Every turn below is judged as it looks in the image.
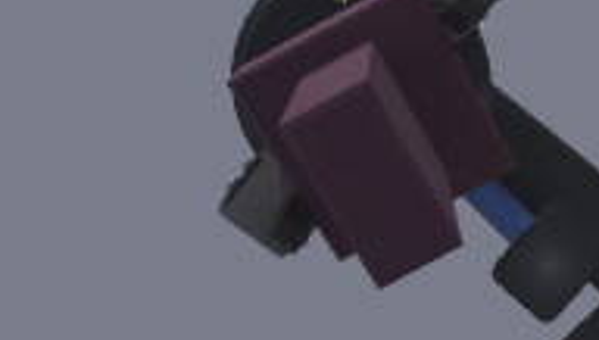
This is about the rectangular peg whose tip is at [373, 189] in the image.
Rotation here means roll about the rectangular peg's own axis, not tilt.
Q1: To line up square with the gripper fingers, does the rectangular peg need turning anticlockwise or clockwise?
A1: Anticlockwise

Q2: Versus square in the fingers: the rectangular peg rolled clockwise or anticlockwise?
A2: Clockwise
